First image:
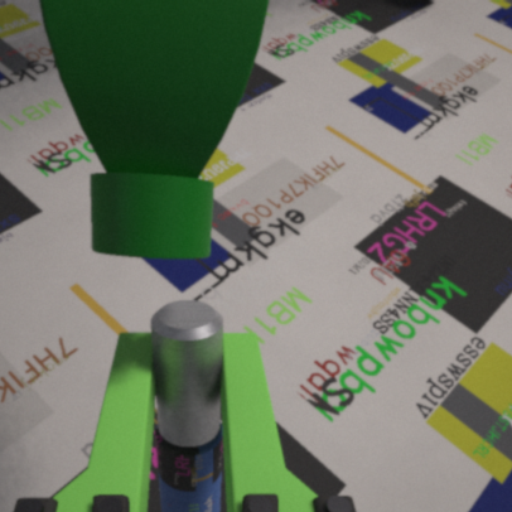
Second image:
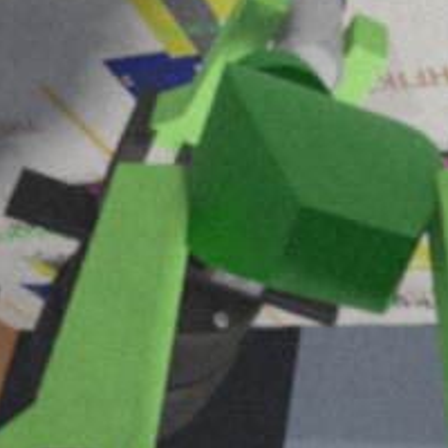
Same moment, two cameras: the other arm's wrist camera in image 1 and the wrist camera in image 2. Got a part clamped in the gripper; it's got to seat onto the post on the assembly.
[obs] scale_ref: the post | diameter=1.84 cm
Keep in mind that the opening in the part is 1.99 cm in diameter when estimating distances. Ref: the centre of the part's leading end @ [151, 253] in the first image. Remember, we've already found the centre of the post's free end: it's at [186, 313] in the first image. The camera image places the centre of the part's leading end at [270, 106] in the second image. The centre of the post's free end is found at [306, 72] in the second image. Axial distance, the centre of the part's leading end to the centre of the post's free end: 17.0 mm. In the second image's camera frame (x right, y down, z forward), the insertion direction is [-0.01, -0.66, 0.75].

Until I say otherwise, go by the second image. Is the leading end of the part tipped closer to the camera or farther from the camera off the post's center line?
Farther
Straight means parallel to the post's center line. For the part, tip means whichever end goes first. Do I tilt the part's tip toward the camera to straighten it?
Yes.
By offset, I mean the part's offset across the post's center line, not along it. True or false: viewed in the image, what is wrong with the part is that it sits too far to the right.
False
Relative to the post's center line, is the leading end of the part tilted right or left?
Left
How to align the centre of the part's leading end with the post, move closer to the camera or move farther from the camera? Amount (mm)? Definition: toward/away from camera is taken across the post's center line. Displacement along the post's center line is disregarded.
0.2 mm farther
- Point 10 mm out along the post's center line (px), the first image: [186, 276]
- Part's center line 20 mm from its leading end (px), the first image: [153, 154]
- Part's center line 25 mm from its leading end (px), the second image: [286, 140]
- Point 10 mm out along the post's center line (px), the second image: [305, 94]
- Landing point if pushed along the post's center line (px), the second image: [274, 69]
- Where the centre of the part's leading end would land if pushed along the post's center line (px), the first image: [156, 319]
